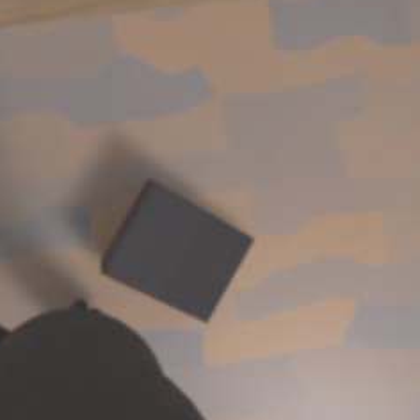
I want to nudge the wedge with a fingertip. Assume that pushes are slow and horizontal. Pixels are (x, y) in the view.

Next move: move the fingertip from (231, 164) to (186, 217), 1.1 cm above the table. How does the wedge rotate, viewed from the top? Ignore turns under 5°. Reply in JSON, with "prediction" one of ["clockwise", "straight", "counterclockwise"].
{"prediction": "straight"}
